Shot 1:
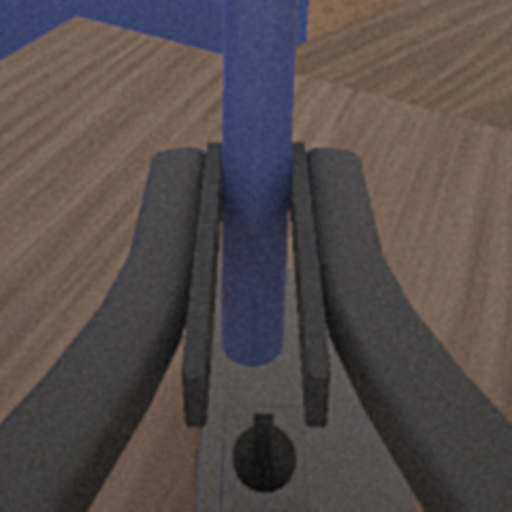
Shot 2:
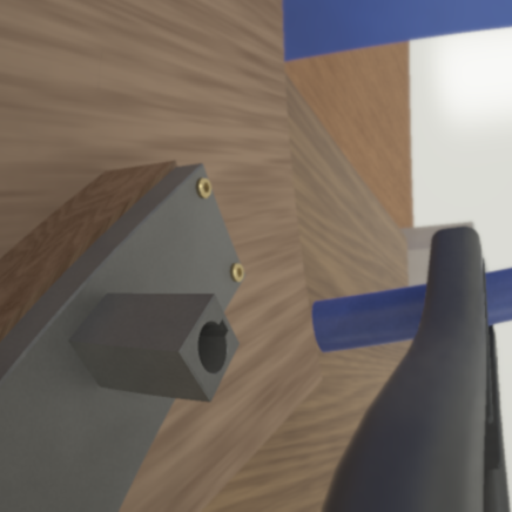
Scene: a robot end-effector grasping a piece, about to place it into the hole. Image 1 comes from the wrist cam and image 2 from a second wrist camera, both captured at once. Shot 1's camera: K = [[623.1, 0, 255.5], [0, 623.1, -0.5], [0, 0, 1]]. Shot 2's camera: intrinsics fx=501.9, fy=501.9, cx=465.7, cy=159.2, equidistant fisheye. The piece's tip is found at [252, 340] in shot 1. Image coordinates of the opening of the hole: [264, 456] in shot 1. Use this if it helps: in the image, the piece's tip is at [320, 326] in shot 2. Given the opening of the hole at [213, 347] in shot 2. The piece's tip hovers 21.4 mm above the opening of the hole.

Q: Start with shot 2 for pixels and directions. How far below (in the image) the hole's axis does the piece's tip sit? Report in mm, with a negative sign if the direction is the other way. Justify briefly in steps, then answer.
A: Leading end at [320, 326], hole at [213, 347]
Gap along the axis ≈ 21.4 mm
Pushed straight in, it lands at [215, 326]
Its miss has a component of 20.6 px toward the top of the picture
Scale that way ≈ 5.37 px/mm
Offset = 20.6 / 5.37 = 3.8 mm
Final answer: -3.8
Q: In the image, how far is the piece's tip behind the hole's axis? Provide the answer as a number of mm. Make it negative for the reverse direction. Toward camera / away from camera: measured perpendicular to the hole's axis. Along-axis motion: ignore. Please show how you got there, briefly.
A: Shot 2: leading end at [320, 326], hole at [213, 347]
Shot 1: leading end at [252, 340], hole at [264, 456]
Let g be the gap along the axis, d the offset away from shot 2's camera, and s the offset downward in shot 2
s ≈ -3.8 mm
In shot 2 it looks 18.3 mm out along the axis: 0.83 g + 0.56 d + 0.01 s = 18.3
In shot 1 it looks -2.2 mm across the axis (right is positive): 0.65 d + 0.76 s = -2.2
Solving: g = 21.4 mm, d = 1.1 mm
Final answer: +1.1
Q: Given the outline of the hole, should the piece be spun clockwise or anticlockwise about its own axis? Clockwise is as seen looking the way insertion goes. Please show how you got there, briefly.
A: Across its leading end, its midline runs from [313, 303] to [326, 349]
Matched to the hole, that would run from [312, 307] to [327, 345]
So it's rolled about 15° clockwise
Final answer: Anticlockwise
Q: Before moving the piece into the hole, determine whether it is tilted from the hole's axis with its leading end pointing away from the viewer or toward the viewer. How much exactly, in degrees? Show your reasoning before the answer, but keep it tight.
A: If it were straight, the piece would be seen about 68° from end-on
It's seen about 75° from end-on
Its back end leans 75 - 68 = 7° away from the viewer, so its leading end points toward the viewer
Final answer: Toward, 7 deg
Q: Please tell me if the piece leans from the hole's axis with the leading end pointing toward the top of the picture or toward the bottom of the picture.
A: Down
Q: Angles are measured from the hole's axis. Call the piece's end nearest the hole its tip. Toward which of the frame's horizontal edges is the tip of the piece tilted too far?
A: Toward the bottom edge
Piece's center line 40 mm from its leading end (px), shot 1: [258, 78]
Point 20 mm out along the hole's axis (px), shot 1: [267, 369]
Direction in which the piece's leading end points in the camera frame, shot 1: [-0.02, 0.96, 0.27]
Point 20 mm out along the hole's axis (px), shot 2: [311, 349]
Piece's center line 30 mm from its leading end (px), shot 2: [494, 297]
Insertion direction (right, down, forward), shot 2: [-0.99, 0.11, 0.07]
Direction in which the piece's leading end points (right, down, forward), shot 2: [-0.98, 0.17, -0.08]
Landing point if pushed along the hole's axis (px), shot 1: [250, 432]
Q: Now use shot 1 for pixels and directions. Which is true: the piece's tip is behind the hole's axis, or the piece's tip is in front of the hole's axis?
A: Behind
